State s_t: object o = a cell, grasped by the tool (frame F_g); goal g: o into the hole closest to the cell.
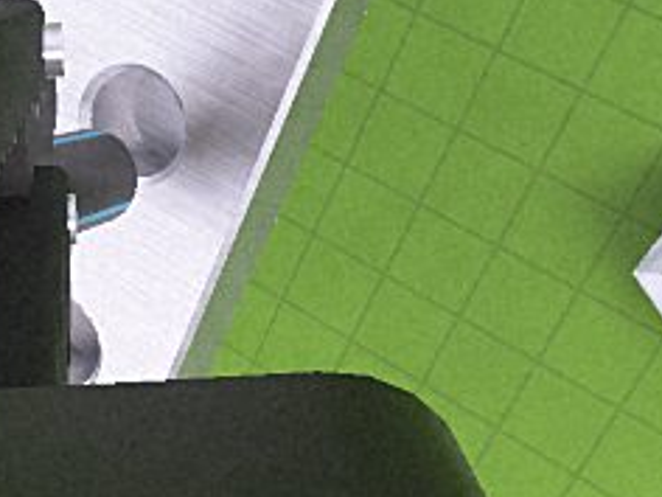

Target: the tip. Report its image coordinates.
(94, 176)

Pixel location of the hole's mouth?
(131, 126)

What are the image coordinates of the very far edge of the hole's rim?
(89, 141)

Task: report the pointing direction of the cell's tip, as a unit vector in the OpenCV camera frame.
[0.40, -0.14, 0.90]

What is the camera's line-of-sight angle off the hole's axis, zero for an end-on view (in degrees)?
32°

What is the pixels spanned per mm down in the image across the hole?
6.4

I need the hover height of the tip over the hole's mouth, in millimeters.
12 mm

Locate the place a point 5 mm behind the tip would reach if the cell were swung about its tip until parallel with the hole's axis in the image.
(76, 183)

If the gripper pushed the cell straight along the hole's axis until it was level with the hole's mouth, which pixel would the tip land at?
(134, 160)

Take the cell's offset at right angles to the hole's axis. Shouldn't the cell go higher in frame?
Yes

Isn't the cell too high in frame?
No

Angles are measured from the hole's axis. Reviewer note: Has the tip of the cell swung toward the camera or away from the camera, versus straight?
The tip has swung 7° away from the camera.

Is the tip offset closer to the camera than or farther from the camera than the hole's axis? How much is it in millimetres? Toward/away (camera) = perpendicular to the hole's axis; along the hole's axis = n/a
farther, 2 mm

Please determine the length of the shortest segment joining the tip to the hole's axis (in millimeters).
6 mm
